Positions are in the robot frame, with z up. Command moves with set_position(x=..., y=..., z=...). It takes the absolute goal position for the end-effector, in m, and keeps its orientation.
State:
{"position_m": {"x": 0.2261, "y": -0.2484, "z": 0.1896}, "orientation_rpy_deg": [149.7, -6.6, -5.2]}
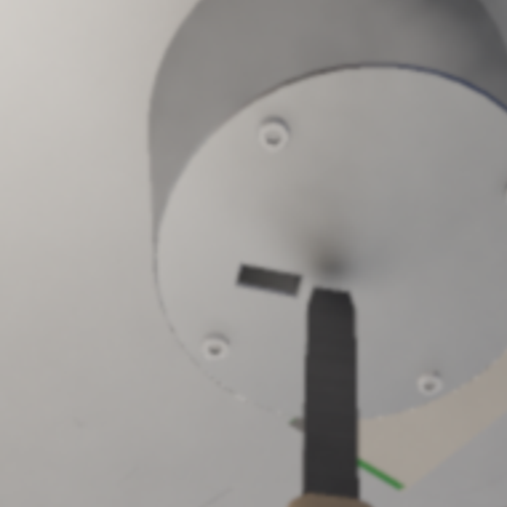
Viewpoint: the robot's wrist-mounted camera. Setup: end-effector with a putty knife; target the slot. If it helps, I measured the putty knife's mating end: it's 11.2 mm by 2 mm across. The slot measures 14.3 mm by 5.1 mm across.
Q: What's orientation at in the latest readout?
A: [149.7, -6.6, -5.2]
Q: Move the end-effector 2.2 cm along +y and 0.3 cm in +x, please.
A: set_position(x=0.2291, y=-0.2264, z=0.1896)
